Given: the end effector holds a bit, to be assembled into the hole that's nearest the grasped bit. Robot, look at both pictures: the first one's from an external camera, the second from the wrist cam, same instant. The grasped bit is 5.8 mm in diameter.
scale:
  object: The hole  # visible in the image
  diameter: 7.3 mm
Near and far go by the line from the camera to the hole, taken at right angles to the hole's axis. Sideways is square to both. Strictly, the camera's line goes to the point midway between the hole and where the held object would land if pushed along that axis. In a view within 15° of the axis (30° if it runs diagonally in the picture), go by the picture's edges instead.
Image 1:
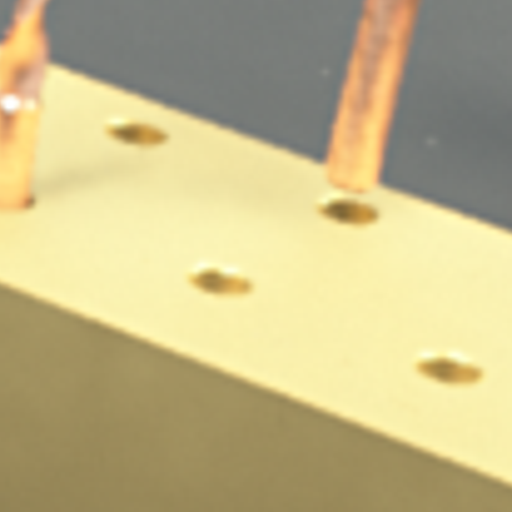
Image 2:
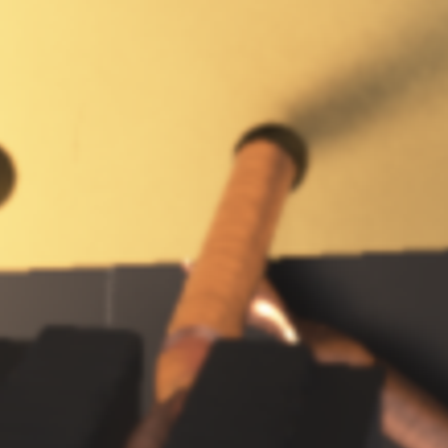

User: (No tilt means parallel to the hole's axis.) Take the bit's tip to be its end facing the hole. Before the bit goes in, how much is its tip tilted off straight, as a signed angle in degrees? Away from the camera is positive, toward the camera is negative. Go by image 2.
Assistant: -6°
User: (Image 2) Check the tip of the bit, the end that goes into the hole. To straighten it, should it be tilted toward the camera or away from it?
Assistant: Away from it
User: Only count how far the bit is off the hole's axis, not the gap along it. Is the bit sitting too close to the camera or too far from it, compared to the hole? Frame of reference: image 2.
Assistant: Too close
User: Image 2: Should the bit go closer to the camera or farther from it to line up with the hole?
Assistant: Farther
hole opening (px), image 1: [347, 211]
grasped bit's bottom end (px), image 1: [348, 185]
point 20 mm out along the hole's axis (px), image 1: [375, 49]
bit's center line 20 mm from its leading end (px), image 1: [388, 19]
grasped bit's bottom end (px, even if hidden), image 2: [264, 167]
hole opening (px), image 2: [270, 160]
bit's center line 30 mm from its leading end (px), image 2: [190, 375]
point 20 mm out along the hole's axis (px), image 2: [228, 260]
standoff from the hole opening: 3.5 mm
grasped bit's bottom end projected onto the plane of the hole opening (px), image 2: [271, 151]
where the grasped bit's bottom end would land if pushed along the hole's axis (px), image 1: [343, 213]
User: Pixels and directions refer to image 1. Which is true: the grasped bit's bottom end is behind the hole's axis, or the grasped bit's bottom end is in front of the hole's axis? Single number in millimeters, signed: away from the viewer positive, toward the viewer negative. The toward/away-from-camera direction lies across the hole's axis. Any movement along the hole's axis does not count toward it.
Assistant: -0.7
